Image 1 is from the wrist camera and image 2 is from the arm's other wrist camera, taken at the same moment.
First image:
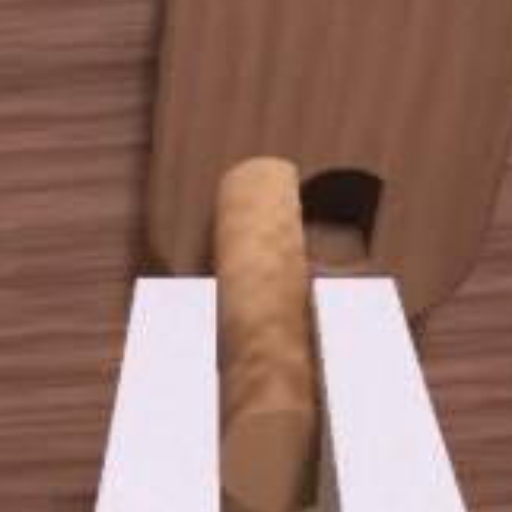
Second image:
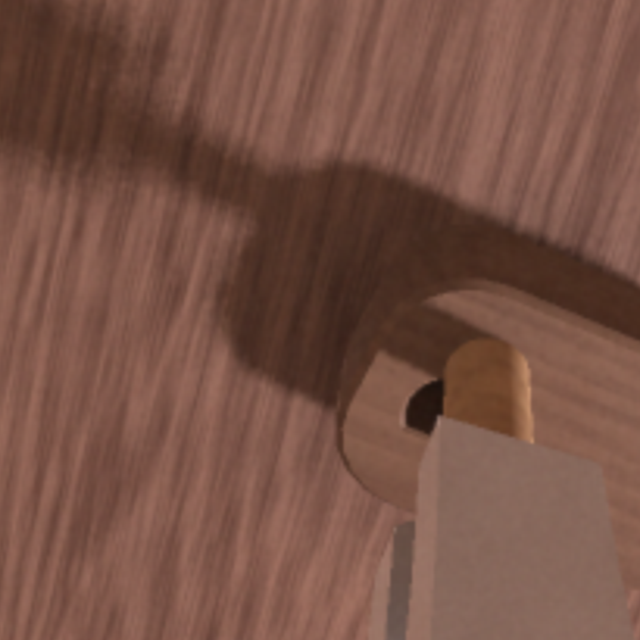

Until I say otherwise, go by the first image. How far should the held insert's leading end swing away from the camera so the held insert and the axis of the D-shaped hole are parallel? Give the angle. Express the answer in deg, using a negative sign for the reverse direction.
0

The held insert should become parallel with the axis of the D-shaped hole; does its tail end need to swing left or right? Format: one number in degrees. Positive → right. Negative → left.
0

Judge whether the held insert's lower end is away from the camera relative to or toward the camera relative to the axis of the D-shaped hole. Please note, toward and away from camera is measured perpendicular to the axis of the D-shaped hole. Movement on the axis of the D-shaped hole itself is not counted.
toward

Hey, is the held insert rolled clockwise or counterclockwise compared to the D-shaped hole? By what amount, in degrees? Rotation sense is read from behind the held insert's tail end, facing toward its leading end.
counterclockwise, 6°
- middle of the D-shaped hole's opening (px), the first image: (341, 222)
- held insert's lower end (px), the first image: (264, 204)
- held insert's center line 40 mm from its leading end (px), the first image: (282, 460)
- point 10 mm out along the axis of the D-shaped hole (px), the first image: (349, 275)
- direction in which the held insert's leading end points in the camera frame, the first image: [0.00, -0.61, 0.80]
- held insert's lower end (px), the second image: (486, 374)
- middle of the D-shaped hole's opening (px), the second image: (449, 420)
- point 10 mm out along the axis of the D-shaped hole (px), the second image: (448, 475)
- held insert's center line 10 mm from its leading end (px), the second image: (487, 427)
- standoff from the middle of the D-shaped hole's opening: 0.1 mm
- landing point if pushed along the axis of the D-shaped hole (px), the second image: (486, 373)
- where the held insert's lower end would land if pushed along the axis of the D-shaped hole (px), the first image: (264, 203)
